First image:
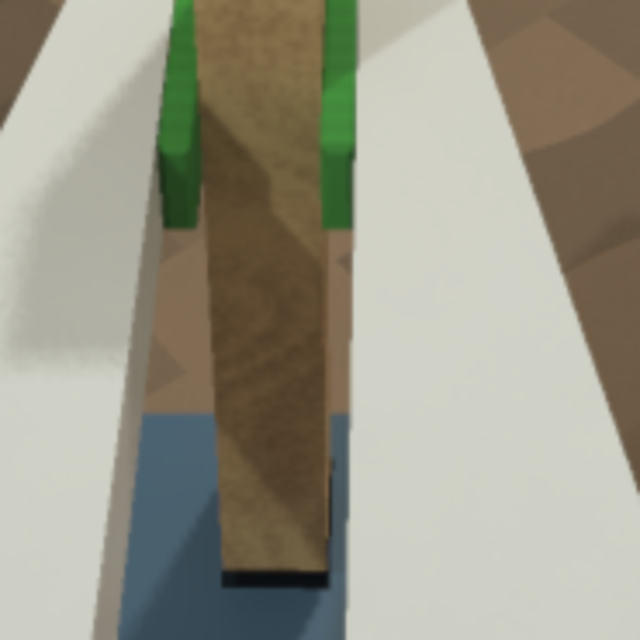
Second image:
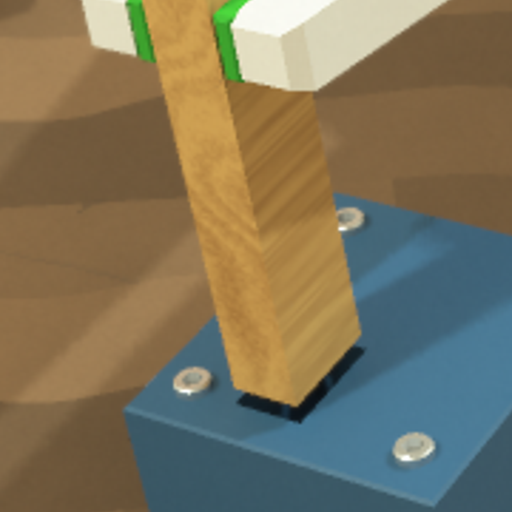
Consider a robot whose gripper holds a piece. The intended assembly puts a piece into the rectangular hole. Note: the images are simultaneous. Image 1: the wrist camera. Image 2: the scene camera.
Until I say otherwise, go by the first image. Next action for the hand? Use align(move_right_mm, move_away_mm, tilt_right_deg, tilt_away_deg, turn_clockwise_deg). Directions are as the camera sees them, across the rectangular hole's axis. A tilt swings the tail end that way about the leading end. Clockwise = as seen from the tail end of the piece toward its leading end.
align(0.0, 0.0, 0, 0, 0)
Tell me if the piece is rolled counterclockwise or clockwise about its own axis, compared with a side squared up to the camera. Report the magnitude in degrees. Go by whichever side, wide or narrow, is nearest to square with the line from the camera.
Clockwise, 4°
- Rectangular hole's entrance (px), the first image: (278, 521)
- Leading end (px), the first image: (278, 504)
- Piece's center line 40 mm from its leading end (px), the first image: (266, 113)
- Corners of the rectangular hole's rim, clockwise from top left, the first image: (230, 457), (333, 458), (329, 589), (221, 588)
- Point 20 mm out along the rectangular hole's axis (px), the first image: (272, 341)
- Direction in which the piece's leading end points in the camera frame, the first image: [-0.01, 0.82, 0.57]
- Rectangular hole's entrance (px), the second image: (301, 376)
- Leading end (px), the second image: (298, 361)
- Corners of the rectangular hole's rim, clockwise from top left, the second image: (302, 331), (367, 349), (300, 423), (234, 403)
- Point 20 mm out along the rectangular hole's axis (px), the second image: (268, 222)
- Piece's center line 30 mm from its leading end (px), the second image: (245, 123)
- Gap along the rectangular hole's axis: 2 mm
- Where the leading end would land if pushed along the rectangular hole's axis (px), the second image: (301, 376)
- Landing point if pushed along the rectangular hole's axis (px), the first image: (278, 521)
